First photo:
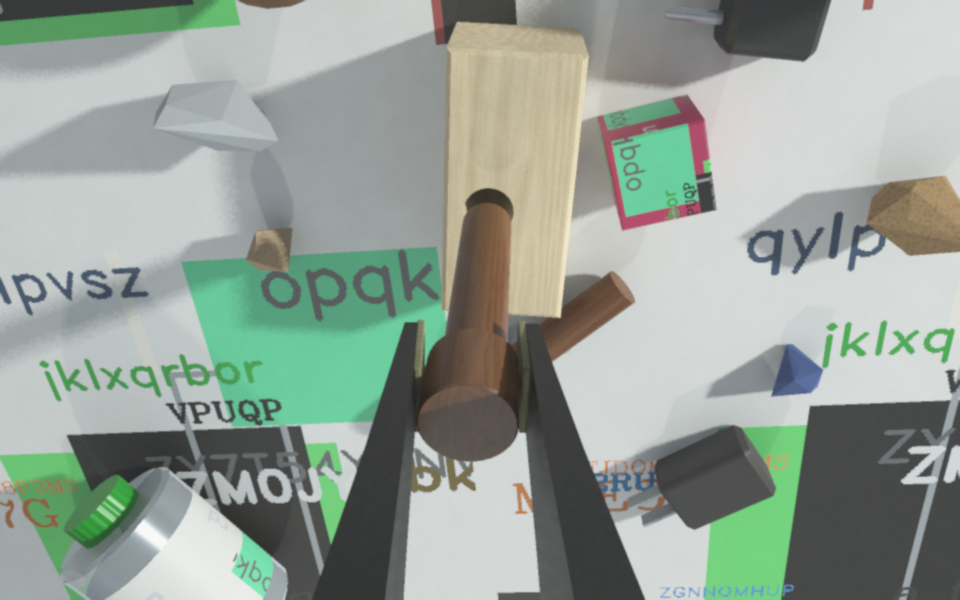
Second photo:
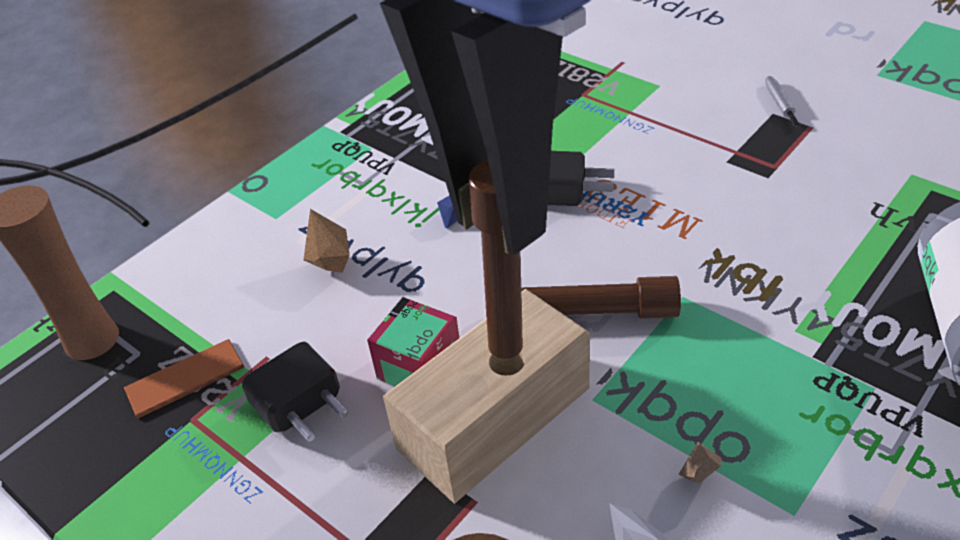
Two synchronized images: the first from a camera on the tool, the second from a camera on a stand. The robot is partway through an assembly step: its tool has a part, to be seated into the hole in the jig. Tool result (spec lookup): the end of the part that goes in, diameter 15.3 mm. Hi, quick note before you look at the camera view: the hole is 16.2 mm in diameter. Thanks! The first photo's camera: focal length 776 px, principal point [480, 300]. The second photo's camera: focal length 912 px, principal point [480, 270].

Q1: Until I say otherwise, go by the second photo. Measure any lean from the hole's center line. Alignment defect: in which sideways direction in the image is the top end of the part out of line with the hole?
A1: Right
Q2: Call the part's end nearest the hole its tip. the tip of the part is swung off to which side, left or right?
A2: left
